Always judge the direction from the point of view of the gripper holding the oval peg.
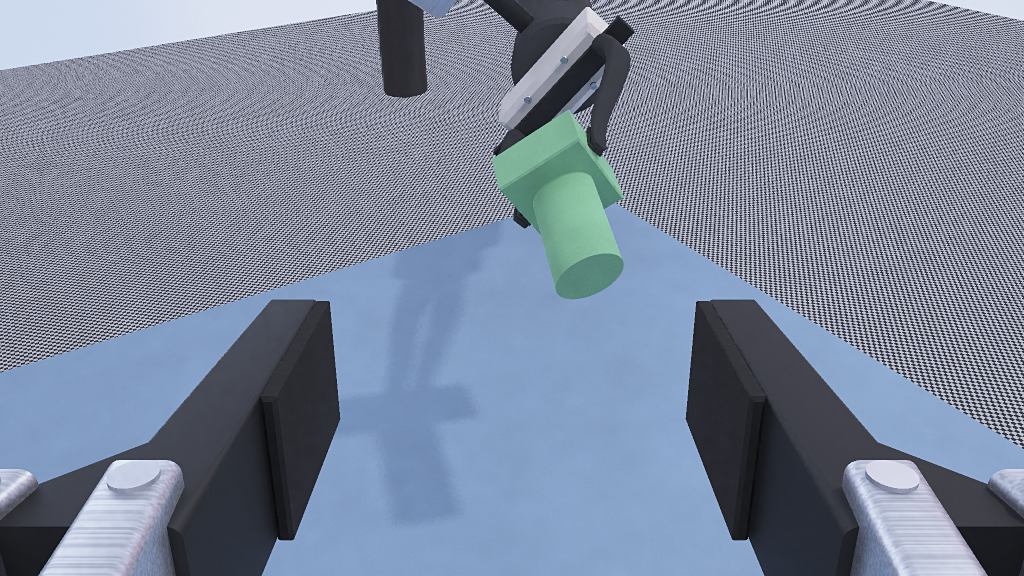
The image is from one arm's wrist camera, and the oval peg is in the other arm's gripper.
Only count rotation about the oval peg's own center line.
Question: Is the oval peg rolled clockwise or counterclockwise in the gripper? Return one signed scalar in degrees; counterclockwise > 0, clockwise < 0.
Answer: +16
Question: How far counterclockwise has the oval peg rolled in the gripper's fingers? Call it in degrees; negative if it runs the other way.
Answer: +16
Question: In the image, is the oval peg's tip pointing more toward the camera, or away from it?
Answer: Toward
